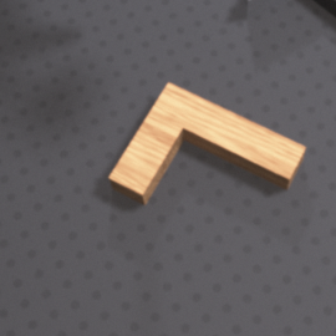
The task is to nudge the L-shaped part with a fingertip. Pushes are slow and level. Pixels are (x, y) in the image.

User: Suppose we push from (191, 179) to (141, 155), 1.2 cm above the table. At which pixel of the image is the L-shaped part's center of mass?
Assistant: (200, 143)

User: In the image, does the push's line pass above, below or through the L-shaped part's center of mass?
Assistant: Below it

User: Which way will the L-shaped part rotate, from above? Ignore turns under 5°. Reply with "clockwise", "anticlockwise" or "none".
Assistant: clockwise
